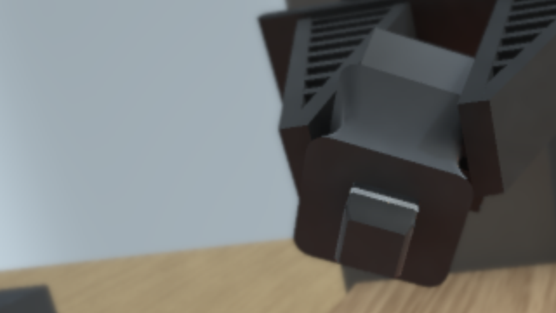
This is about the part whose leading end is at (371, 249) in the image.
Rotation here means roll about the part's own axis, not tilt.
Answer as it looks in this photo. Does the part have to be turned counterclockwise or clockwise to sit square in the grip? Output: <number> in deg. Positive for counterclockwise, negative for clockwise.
26.3
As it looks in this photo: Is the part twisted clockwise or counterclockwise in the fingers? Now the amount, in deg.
clockwise, 26.3°
